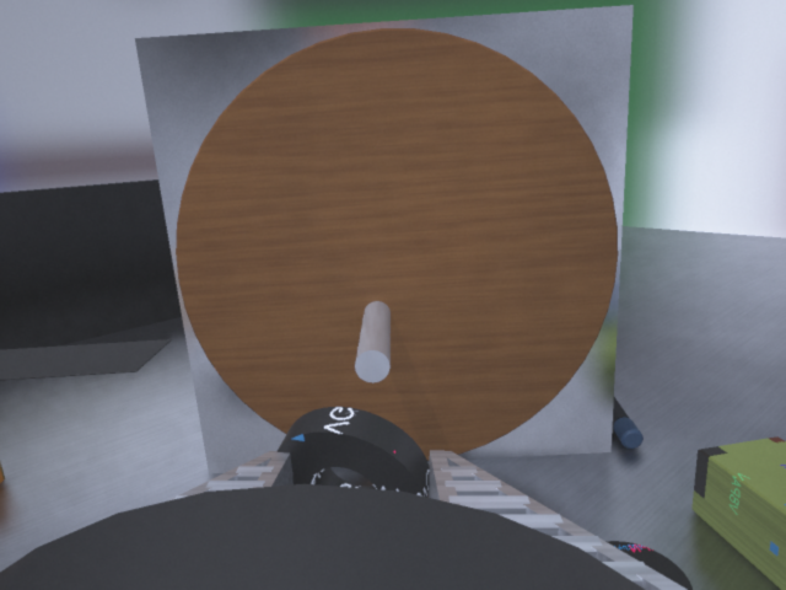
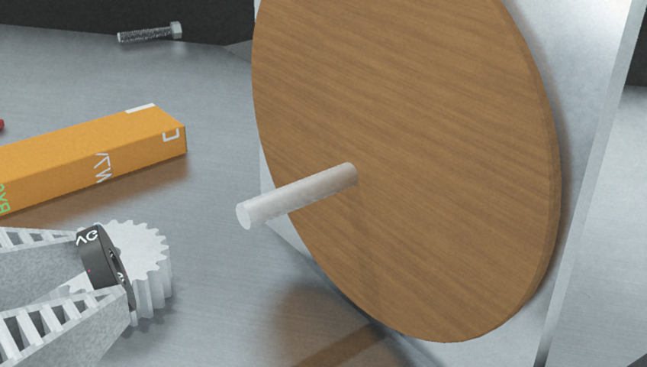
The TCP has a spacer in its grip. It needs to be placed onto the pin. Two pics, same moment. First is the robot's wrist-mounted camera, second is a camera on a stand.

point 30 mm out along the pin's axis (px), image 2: [164, 247]
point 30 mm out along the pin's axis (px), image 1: [367, 418]
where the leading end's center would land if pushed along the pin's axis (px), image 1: [367, 371]
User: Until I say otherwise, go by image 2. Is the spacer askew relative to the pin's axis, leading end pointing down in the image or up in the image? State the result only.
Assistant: up
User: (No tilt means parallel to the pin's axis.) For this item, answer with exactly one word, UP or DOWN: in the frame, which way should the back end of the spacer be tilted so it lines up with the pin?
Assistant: UP
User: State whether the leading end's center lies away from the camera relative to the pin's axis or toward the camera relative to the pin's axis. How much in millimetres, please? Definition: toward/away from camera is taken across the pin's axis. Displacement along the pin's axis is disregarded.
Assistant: away, 2.0 mm
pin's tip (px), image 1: [372, 366]
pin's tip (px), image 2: [243, 216]
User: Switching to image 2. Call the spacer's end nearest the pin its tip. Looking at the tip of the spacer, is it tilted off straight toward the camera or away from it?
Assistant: Toward
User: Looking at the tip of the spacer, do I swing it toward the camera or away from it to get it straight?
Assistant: Away
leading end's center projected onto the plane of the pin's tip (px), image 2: [241, 217]
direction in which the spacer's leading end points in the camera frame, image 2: [0.90, -0.39, 0.19]
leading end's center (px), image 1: [356, 463]
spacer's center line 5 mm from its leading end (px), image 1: [348, 483]
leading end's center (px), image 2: [117, 266]
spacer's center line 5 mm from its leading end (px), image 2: [102, 273]
